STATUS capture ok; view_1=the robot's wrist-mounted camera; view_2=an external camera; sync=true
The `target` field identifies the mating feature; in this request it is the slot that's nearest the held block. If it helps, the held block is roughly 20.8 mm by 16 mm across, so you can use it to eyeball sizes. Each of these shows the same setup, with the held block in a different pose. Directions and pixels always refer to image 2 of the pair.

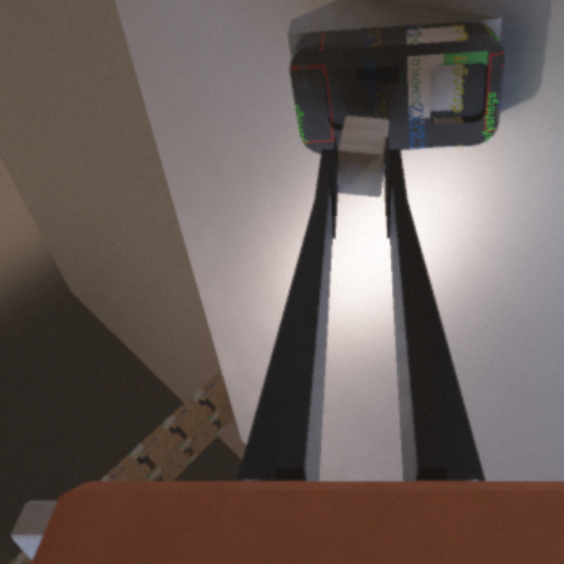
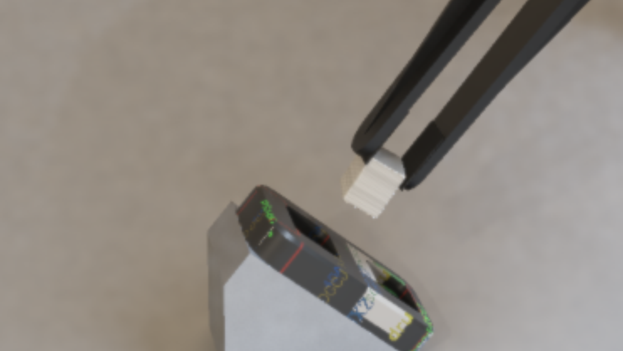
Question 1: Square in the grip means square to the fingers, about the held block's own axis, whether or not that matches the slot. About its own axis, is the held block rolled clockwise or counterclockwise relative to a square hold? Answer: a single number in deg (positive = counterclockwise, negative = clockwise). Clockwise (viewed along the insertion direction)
-2
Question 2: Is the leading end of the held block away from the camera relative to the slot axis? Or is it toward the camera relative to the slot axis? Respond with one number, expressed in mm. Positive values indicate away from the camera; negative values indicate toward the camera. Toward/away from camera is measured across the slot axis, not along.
-3.1
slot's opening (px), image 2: (312, 231)
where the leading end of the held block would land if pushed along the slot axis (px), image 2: (323, 242)

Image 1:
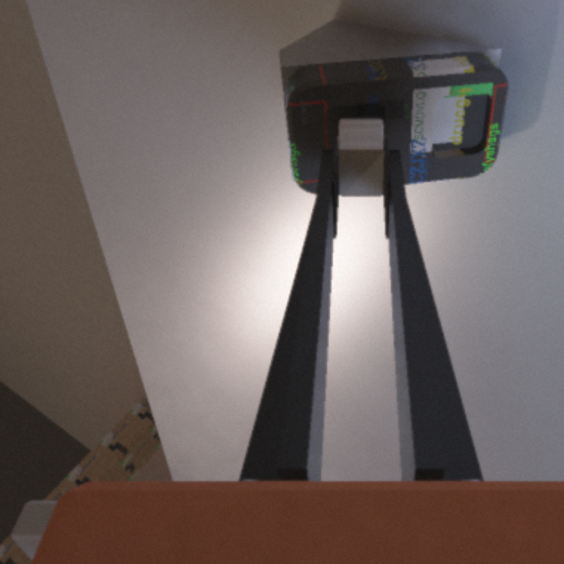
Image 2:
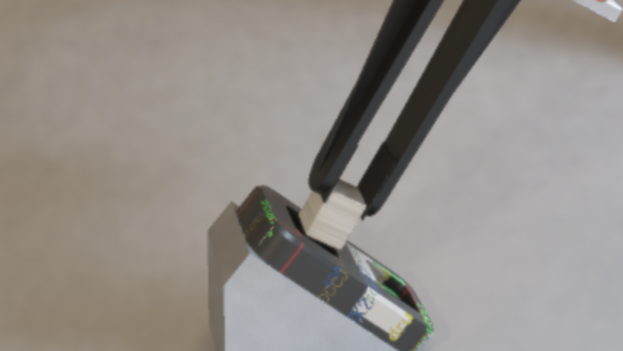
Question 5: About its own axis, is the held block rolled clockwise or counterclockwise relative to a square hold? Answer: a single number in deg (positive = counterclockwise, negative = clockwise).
0
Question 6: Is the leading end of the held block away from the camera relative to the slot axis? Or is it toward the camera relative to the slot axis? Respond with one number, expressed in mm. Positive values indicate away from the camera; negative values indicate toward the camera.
-0.7
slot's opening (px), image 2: (312, 231)
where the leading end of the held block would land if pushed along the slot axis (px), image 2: (316, 235)

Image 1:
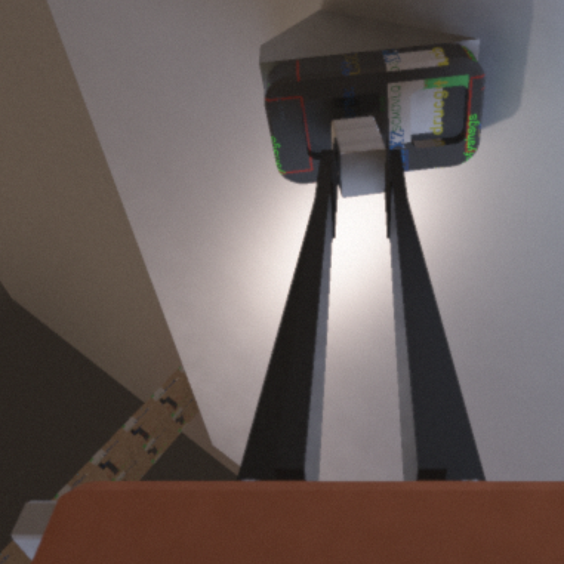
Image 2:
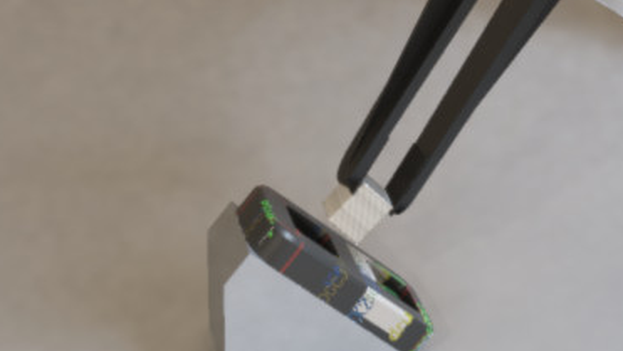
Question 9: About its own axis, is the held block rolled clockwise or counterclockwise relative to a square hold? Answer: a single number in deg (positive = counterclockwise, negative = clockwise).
0
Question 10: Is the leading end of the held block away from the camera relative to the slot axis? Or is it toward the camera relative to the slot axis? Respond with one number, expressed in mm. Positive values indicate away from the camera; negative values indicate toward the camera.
2.4
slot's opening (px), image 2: (312, 231)
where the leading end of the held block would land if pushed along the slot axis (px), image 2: (325, 240)

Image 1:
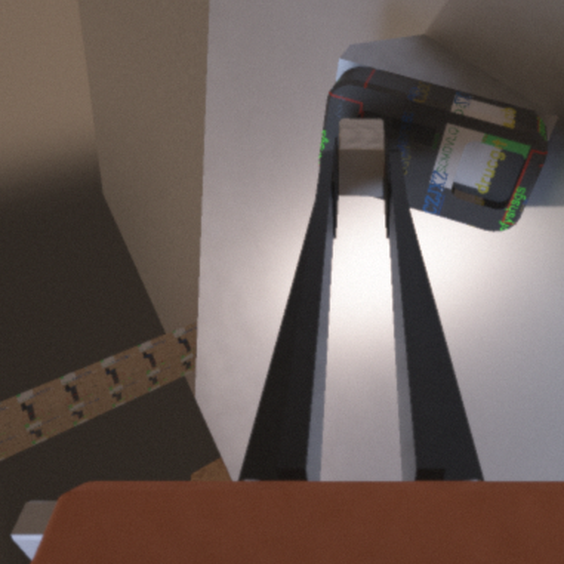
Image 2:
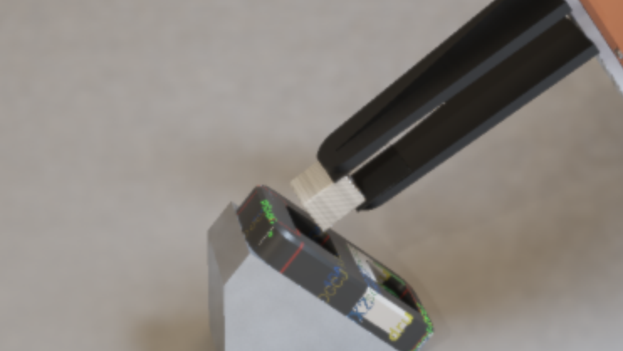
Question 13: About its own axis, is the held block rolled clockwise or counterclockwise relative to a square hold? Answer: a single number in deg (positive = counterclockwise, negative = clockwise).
-1
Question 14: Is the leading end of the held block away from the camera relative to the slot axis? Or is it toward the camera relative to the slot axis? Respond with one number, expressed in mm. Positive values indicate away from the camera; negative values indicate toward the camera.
0.2
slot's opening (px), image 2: (312, 231)
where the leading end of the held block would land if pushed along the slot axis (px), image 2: (297, 218)

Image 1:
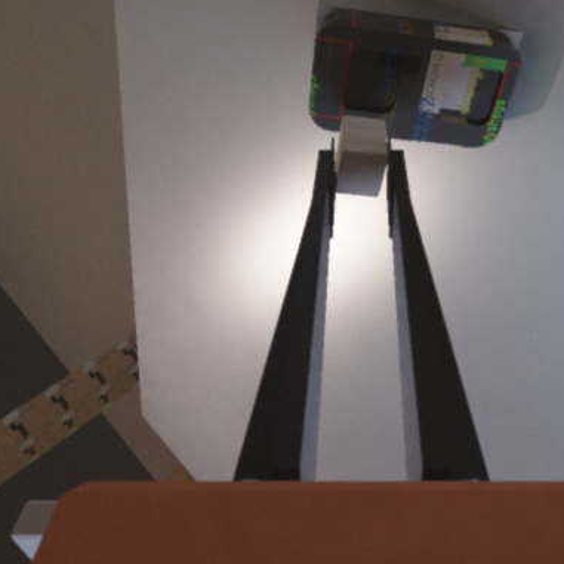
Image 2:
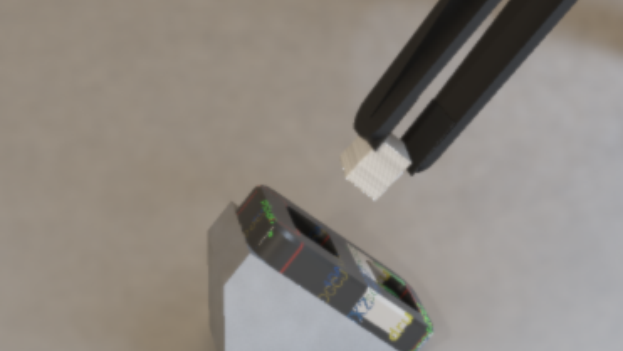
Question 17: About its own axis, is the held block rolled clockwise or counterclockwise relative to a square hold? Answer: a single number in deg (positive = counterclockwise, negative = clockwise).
-9
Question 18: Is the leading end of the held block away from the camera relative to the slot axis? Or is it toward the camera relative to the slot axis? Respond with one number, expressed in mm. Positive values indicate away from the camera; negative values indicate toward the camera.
-10.3
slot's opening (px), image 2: (312, 231)
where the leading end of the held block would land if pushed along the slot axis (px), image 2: (310, 236)

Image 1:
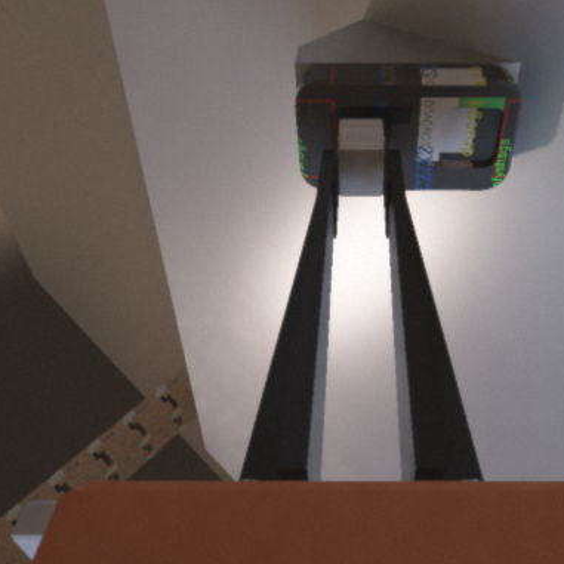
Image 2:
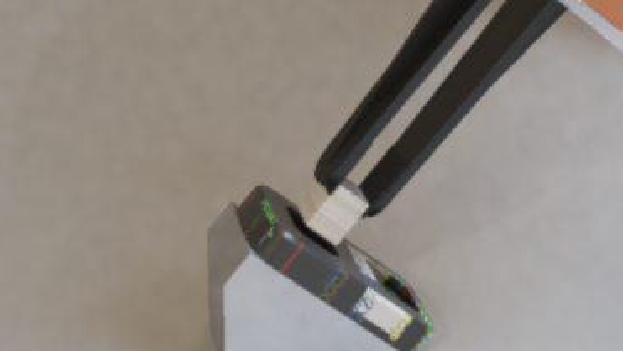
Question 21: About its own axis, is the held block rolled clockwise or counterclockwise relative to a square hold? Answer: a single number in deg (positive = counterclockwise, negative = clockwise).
0
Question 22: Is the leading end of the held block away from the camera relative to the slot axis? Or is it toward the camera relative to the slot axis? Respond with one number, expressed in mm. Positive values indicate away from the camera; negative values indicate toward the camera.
0.0
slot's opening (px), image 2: (312, 231)
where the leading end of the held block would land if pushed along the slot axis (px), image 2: (312, 231)
